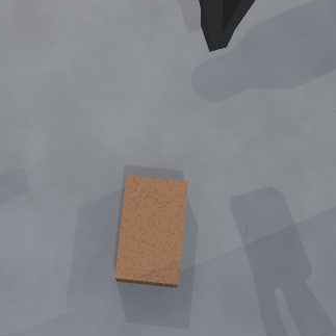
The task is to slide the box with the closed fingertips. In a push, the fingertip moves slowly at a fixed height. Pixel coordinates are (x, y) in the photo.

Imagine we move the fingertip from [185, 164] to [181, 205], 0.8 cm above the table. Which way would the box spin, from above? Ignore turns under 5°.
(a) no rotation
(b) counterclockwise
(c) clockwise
c
